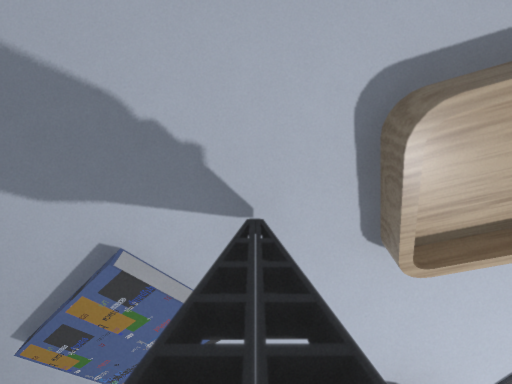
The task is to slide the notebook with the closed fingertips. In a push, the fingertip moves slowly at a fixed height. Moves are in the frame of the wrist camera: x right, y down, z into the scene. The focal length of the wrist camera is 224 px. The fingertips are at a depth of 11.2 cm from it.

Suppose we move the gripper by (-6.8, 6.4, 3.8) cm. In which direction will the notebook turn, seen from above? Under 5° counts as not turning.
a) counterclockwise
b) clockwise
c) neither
c
